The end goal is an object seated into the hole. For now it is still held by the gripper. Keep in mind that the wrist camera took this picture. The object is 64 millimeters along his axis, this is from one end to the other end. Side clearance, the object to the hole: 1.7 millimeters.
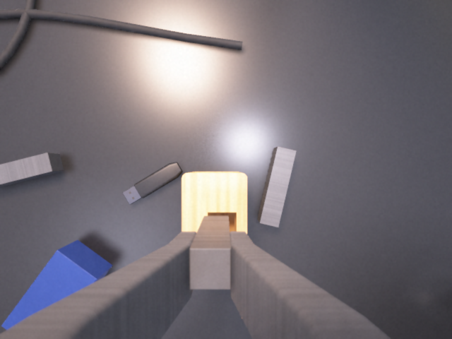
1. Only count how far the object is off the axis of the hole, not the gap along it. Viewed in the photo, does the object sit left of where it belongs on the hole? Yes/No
Yes
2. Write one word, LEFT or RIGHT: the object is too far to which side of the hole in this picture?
LEFT
